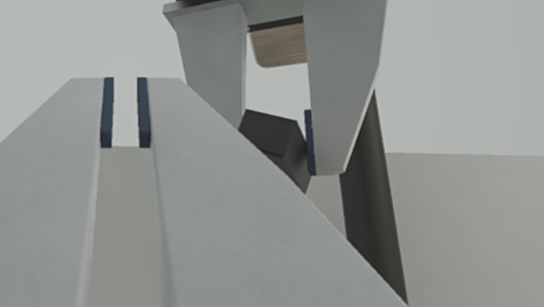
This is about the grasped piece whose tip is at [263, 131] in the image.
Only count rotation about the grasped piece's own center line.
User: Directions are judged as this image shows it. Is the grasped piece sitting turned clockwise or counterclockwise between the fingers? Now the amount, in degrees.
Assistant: Clockwise, 20 deg

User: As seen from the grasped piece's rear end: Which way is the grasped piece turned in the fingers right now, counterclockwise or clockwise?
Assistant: Counterclockwise
